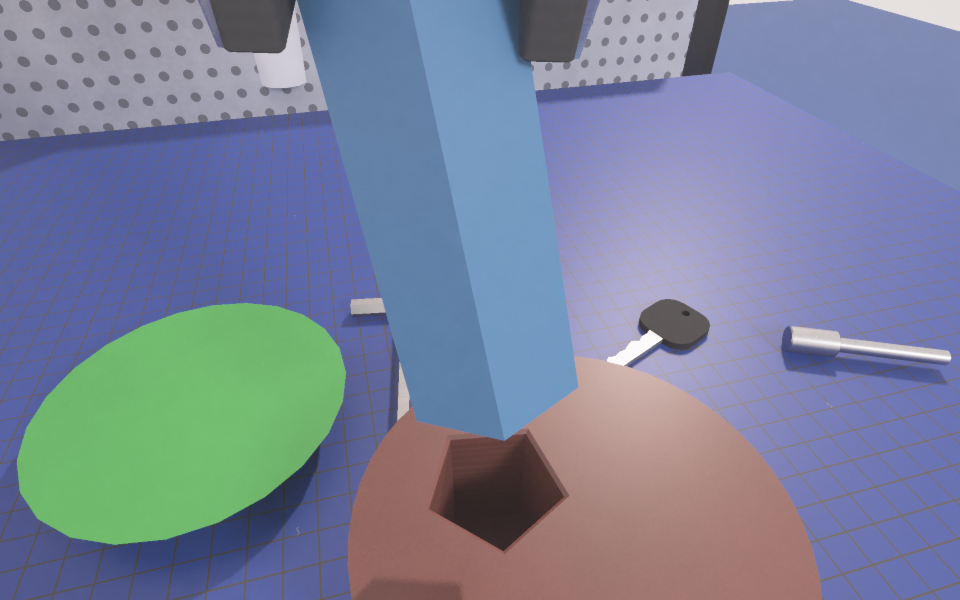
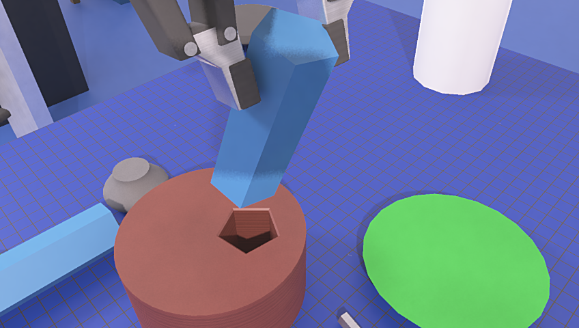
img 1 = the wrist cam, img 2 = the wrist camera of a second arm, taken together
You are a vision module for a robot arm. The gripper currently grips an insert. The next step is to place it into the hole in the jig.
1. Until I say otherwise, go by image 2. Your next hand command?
Tilt the insert's back end 16° left and 12° farther from the camera, pivoting on its tip. Move the insert 1.2 mm closer to the camera. Then slide it straight in.
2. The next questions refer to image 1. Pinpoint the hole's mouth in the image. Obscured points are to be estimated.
[494, 481]
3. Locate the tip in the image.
[494, 390]
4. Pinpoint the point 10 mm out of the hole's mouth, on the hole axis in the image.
[495, 457]
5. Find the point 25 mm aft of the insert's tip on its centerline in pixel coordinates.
[471, 281]
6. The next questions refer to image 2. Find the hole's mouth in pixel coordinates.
[248, 227]
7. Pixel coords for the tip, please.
[243, 180]
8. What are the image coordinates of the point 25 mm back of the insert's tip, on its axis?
[254, 150]
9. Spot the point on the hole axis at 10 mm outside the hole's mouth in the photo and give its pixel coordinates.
[247, 215]
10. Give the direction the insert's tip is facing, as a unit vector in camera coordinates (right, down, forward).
[-0.29, 0.61, 0.74]
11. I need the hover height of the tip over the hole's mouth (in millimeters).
35.6
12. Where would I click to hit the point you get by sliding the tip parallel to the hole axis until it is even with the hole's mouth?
[248, 226]
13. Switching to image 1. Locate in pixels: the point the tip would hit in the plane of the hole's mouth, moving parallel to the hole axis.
[492, 484]
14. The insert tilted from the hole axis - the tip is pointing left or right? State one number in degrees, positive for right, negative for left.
12
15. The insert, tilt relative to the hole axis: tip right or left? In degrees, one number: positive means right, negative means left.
12
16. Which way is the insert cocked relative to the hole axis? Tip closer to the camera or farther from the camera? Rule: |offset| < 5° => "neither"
Closer
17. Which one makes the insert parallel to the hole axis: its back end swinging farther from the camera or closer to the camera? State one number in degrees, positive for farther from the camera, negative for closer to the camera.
-16
